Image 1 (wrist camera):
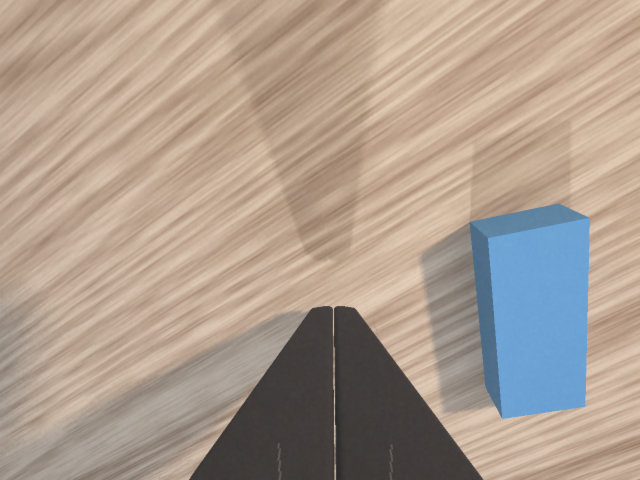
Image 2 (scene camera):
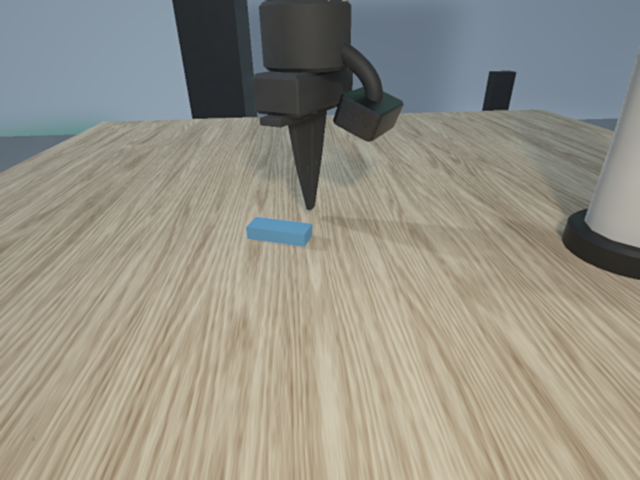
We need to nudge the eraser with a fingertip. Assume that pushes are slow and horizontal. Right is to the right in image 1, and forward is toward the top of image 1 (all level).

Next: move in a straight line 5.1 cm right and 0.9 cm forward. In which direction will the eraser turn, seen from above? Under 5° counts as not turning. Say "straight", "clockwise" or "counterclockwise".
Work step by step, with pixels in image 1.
The push goes from (333, 311) to (543, 283).
In image 1, it goes mostly right.
The center of mass is at (529, 316). Projected to the push's height, it's at (532, 320).
The push's line passes above the center of mass.
Pushing right, above the center of mass, turns it clockwise.
Answer: clockwise
